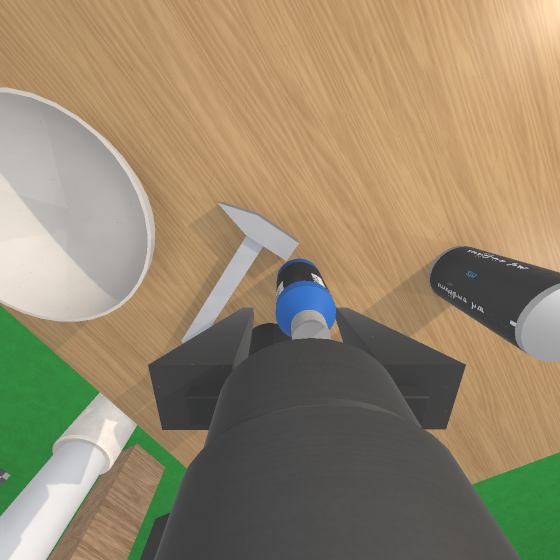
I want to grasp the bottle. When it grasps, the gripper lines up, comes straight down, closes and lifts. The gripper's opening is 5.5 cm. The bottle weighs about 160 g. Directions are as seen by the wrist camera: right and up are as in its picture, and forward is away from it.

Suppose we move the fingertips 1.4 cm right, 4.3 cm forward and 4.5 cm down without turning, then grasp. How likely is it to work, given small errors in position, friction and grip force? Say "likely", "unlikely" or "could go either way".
unlikely

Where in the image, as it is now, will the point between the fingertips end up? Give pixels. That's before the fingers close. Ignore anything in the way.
(308, 359)

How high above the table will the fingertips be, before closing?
10.8 cm

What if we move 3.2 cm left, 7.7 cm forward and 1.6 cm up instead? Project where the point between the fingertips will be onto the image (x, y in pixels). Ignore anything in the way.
(257, 285)

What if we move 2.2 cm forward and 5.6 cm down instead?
(293, 381)
